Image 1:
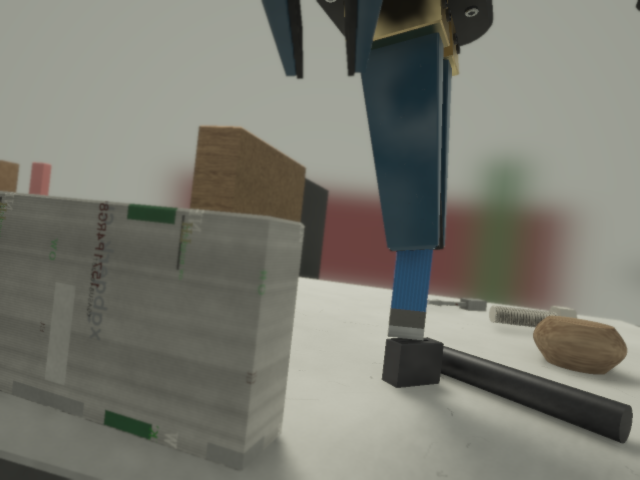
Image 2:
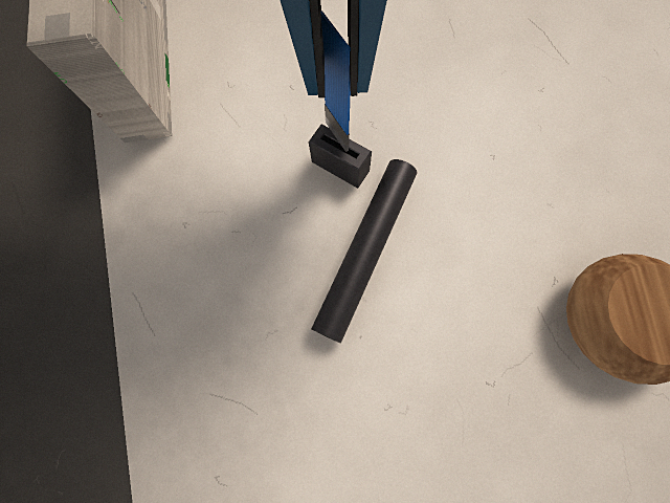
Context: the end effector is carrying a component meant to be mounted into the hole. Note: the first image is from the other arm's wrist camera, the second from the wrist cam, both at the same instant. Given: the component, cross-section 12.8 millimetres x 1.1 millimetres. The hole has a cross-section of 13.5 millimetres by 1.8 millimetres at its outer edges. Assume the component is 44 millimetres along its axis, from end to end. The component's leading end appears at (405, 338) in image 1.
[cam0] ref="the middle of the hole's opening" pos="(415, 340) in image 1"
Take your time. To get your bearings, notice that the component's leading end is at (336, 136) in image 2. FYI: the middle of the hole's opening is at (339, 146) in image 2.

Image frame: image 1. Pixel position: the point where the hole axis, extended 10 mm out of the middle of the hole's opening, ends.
(418, 312)
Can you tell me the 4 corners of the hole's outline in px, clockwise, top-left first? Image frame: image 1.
(398, 340), (427, 339), (431, 340), (402, 341)
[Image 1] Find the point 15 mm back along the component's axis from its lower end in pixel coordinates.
(409, 295)
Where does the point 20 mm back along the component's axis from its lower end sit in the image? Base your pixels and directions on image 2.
(336, 98)
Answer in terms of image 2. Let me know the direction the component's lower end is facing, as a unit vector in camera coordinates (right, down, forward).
[0.01, 0.25, 0.97]
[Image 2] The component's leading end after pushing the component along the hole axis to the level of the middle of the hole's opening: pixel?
(336, 136)
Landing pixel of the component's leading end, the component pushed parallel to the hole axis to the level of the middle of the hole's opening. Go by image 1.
(405, 338)
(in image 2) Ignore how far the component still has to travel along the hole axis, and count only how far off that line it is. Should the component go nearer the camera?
Yes
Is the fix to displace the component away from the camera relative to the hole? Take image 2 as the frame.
No
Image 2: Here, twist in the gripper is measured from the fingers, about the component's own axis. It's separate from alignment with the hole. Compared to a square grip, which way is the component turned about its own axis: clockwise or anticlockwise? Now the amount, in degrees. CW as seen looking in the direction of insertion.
anticlockwise, 29.9 deg
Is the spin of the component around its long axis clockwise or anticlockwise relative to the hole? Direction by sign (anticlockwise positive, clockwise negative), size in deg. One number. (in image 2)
-25.7
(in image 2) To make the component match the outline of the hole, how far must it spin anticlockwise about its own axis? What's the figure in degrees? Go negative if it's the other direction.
25.7
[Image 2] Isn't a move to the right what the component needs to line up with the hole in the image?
Yes
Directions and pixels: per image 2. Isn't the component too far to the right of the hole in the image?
No
